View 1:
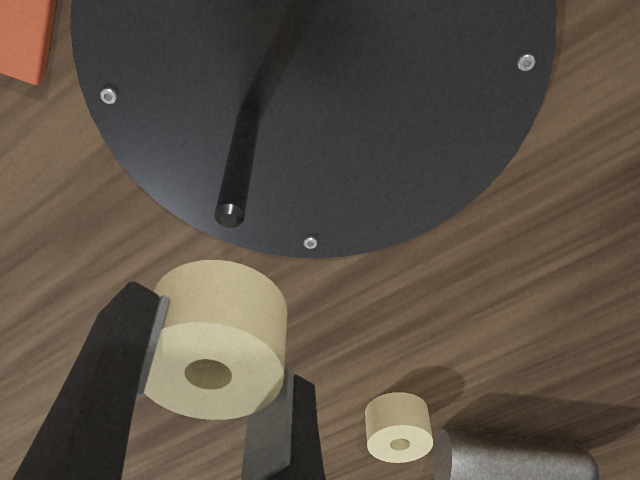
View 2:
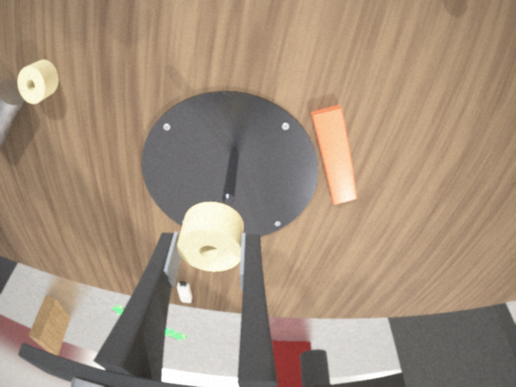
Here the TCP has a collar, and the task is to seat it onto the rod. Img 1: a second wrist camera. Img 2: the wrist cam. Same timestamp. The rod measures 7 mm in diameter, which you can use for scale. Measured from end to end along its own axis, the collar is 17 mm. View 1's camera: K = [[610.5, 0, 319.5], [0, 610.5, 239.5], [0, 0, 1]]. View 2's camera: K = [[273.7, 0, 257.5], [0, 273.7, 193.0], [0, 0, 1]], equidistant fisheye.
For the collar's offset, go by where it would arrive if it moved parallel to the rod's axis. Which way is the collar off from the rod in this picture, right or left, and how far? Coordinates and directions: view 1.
Right, 1.8 mm
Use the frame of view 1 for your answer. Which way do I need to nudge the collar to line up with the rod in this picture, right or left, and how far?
Left, 1.8 mm
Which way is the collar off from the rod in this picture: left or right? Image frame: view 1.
right
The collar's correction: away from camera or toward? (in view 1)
Toward the camera.
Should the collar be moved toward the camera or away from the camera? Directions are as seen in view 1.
toward the camera
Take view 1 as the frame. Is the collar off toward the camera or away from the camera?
away from the camera
